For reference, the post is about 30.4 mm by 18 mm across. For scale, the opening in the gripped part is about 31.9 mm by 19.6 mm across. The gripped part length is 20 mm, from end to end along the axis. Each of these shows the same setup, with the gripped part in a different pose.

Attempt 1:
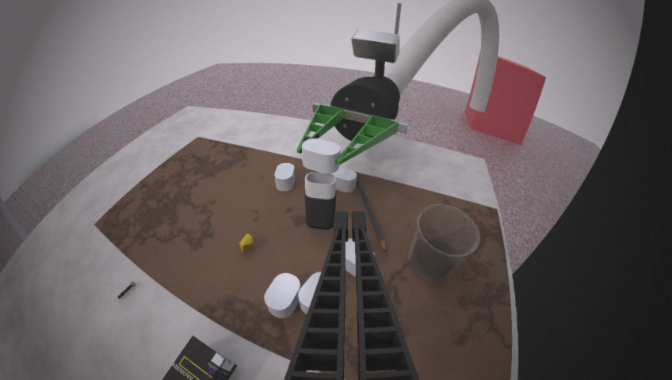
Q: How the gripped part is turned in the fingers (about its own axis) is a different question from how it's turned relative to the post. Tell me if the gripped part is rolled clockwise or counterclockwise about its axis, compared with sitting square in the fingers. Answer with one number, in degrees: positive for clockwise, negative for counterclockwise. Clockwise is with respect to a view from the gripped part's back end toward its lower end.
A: 0
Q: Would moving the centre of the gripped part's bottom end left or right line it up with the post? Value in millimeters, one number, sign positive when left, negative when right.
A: +0.2
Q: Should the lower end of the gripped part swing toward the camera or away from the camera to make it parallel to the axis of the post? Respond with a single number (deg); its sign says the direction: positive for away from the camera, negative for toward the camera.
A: 0

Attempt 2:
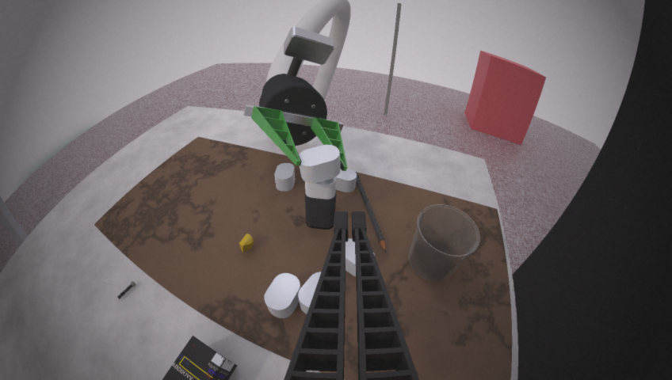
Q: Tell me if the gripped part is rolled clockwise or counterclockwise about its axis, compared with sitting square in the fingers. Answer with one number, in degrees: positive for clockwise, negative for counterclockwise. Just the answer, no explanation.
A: -2
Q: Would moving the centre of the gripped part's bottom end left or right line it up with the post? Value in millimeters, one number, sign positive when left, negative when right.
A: +0.3
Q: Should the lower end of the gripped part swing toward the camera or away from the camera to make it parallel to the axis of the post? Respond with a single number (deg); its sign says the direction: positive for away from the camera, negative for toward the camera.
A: -6

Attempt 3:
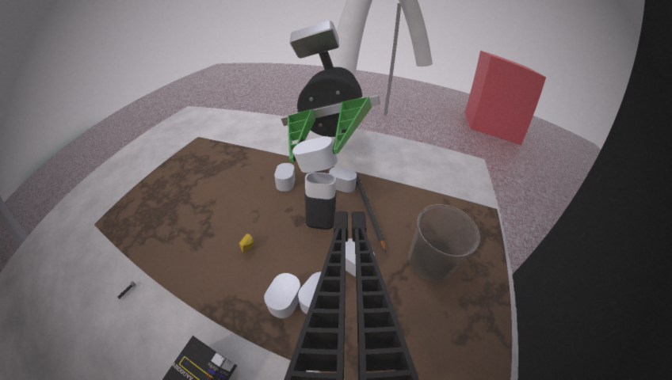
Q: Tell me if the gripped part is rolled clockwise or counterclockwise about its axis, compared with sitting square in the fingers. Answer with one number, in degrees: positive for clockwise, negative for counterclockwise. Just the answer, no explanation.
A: 0
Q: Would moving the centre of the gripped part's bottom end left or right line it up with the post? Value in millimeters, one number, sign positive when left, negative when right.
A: -1.4
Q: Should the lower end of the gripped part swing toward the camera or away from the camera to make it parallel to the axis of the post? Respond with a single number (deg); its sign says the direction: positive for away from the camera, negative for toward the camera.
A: +2

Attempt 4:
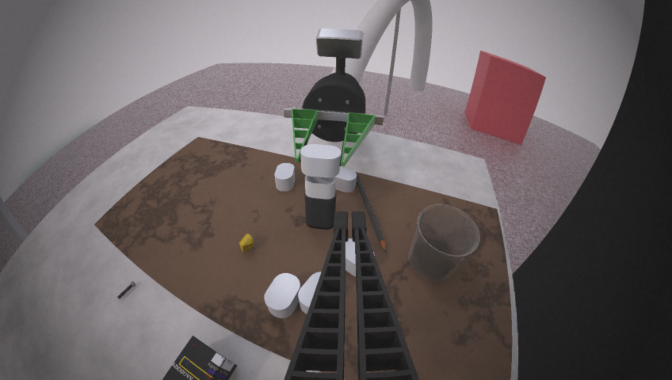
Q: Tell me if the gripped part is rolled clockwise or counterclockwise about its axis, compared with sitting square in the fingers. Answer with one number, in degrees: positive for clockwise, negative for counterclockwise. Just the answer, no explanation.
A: 0
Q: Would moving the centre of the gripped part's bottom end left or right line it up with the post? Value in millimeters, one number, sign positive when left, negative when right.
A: 0.0
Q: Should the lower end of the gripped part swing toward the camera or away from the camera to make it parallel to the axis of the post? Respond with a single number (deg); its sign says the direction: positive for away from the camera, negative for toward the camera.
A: 0
